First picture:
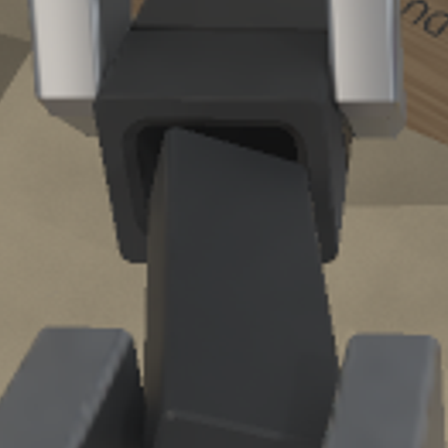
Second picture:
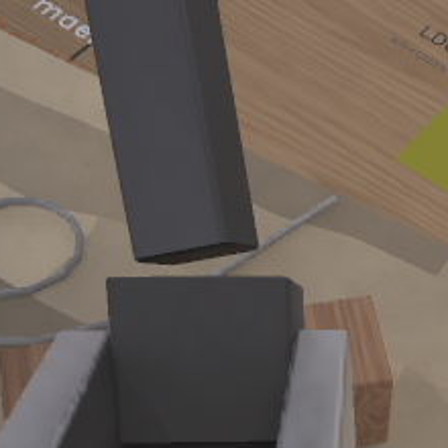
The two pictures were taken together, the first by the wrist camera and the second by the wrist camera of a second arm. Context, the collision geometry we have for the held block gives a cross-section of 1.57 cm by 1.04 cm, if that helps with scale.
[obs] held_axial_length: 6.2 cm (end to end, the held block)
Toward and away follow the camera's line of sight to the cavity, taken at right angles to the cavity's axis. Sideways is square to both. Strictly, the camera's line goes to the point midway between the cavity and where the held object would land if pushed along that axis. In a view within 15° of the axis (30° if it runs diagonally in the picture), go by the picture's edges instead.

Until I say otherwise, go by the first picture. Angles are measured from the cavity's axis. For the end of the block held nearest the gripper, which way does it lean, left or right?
right
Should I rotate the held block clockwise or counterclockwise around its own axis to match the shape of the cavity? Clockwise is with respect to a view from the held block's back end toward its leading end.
counterclockwise
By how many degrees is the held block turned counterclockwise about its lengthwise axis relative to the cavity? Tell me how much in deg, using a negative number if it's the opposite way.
-20
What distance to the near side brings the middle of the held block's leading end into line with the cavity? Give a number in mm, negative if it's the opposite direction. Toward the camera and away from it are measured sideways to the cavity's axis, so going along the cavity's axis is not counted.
-1.5
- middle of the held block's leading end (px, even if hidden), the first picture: (228, 187)
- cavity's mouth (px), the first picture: (219, 183)
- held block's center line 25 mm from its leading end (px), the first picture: (234, 284)
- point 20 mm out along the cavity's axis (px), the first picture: (198, 258)
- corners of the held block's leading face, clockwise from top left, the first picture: (170, 128), (303, 167), (282, 242), (152, 206)
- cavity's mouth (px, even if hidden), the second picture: (211, 281)
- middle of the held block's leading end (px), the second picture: (198, 256)
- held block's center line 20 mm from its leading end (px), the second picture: (172, 112)
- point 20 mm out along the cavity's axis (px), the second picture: (203, 139)
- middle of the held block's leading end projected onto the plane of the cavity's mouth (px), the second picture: (199, 281)
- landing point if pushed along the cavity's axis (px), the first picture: (231, 175)
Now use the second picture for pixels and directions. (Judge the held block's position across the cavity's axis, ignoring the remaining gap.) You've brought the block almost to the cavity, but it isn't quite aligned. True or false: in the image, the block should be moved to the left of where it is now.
False
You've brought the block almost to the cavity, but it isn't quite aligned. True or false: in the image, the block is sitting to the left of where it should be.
True
